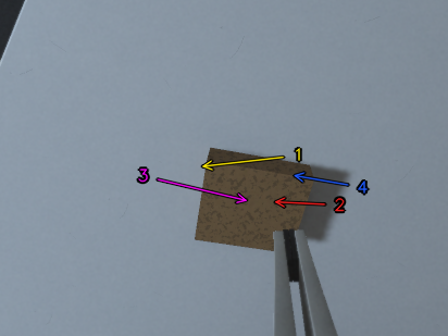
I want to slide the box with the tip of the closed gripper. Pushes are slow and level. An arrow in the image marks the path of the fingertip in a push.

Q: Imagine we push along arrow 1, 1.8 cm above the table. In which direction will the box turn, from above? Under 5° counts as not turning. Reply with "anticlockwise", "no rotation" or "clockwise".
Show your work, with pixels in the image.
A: The push goes from (283, 157) to (203, 166).
In the image, it goes mostly left.
The center of mass is at (251, 202). Projected to the push's height, it's at (251, 207).
The push's line passes above the center of mass.
Pushing left, above the center of mass, turns it counterclockwise.
Answer: anticlockwise
